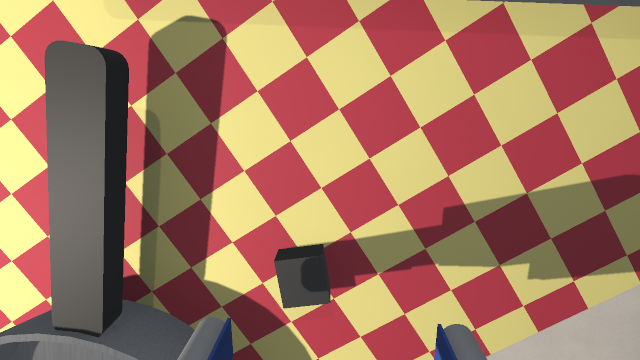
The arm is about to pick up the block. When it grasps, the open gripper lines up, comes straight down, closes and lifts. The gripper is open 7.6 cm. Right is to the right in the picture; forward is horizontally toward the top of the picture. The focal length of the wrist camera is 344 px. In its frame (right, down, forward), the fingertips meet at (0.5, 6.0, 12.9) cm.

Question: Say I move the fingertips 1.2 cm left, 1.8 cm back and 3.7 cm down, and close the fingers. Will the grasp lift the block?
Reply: No
